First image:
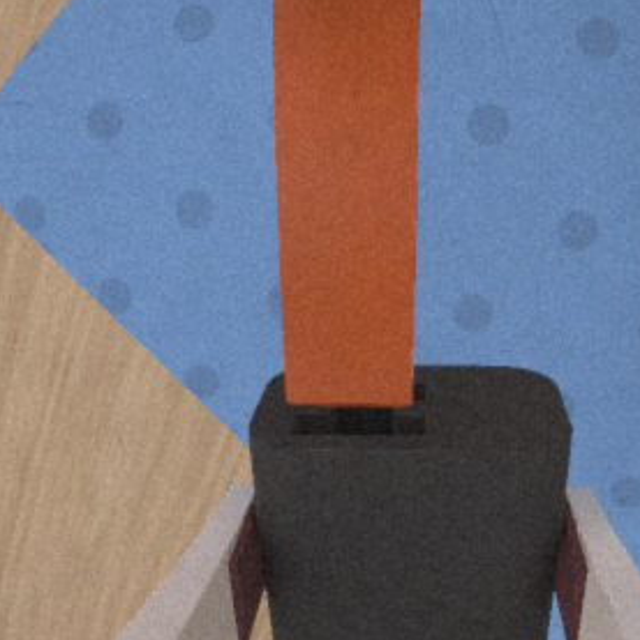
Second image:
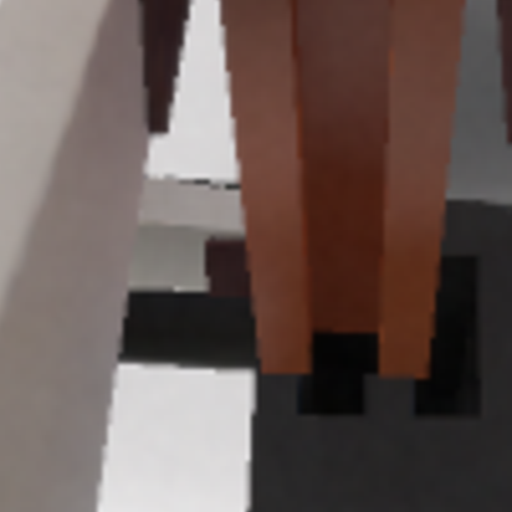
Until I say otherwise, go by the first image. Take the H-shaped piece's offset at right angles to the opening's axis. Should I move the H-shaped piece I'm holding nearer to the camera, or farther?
I should move it farther.

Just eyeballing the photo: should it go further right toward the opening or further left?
It should go further right.
